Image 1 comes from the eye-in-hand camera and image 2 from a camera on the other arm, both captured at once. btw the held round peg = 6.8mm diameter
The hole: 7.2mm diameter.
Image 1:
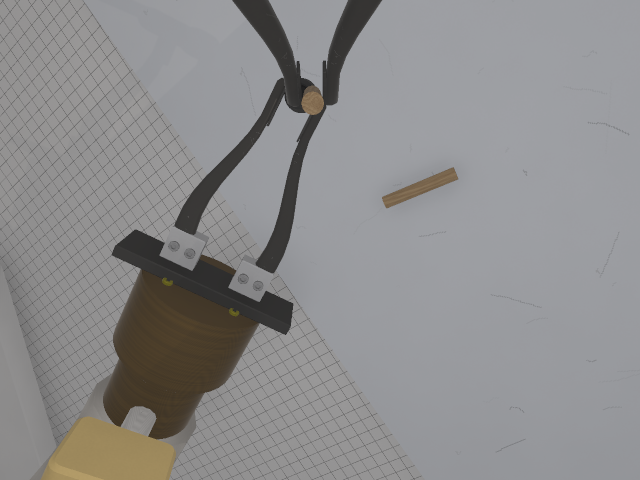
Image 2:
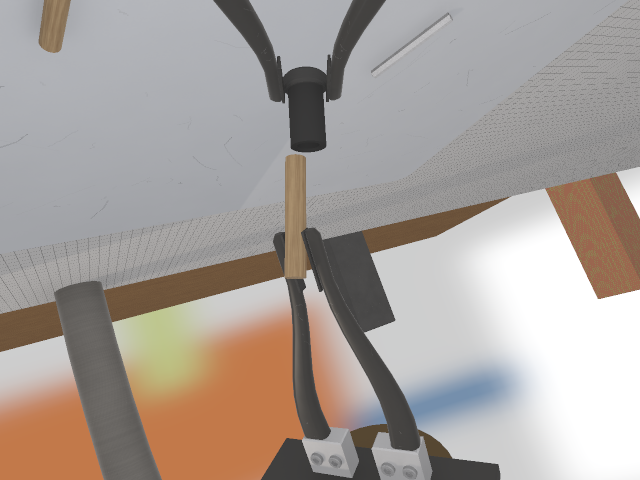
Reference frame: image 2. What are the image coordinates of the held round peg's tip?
(295, 158)

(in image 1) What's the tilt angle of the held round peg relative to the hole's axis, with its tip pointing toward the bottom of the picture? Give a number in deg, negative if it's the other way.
-5.2

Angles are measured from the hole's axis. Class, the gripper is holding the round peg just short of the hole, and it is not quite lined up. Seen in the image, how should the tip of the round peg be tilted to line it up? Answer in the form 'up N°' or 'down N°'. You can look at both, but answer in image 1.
down 5.2°

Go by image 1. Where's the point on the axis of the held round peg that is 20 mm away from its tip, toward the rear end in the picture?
(312, 98)

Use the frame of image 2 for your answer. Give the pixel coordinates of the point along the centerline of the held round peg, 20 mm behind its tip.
(295, 217)

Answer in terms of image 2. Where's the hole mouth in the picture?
(308, 146)

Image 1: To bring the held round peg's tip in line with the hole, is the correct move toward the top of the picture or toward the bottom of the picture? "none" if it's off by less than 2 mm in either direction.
none

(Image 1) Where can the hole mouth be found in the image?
(299, 94)

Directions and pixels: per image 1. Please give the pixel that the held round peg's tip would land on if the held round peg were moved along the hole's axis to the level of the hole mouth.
(312, 95)

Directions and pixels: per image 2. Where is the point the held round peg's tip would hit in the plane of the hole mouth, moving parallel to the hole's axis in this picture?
(295, 149)

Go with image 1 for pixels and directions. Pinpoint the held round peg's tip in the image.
(312, 94)

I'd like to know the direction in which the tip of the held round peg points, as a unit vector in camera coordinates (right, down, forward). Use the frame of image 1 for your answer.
[-0.02, -0.37, 0.93]

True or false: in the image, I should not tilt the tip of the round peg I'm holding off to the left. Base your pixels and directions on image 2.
False

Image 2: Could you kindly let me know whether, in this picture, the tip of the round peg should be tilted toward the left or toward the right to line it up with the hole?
The tip should be tilted toward the left.
